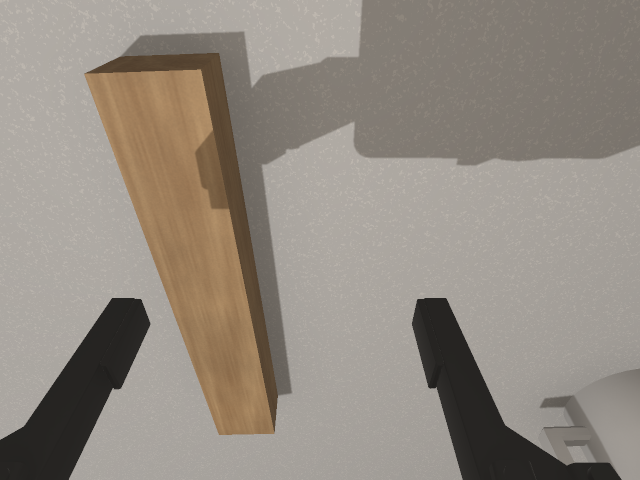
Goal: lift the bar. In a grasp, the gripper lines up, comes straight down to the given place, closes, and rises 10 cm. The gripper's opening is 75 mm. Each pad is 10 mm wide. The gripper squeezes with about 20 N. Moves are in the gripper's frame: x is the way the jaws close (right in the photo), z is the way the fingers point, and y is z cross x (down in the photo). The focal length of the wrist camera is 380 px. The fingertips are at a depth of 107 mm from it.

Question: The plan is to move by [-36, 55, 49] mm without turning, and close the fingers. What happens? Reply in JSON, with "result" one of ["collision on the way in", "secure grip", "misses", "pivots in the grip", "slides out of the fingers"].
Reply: {"result": "secure grip"}

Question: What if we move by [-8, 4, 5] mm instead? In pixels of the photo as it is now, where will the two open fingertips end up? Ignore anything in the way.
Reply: [128, 307] and [380, 307]

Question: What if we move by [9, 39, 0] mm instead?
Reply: [204, 391] and [423, 391]

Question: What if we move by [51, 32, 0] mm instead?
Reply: [326, 378] and [551, 378]
